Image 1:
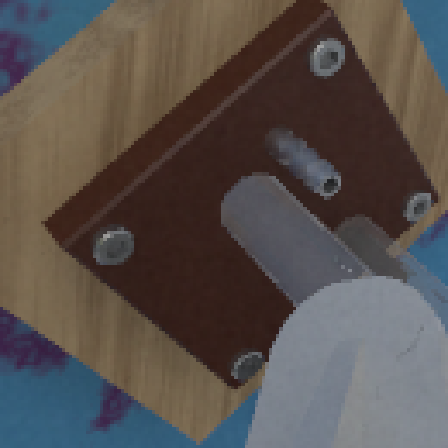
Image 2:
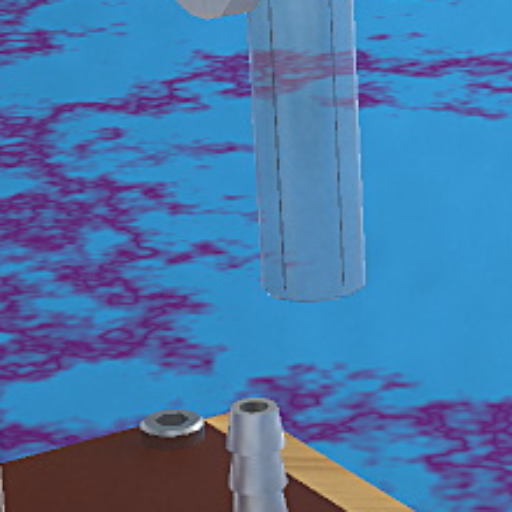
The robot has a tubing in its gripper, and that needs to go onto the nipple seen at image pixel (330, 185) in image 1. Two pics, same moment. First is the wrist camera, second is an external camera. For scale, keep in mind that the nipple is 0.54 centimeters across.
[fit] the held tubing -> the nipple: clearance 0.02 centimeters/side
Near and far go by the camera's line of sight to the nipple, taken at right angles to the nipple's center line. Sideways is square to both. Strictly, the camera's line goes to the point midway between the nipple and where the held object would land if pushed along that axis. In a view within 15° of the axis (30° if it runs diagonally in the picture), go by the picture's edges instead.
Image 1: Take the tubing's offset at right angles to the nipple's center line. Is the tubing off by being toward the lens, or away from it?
Toward the lens, 15 mm.
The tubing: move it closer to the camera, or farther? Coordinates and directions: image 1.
Farther
